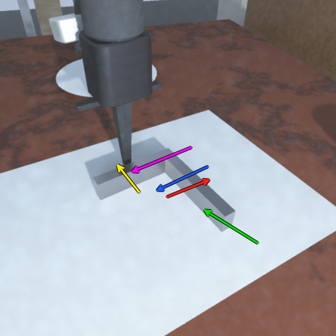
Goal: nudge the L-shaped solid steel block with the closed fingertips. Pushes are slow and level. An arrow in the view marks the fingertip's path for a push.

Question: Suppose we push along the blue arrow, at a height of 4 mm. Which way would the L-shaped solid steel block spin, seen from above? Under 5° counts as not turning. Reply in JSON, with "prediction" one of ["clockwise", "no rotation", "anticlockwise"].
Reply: {"prediction": "no rotation"}
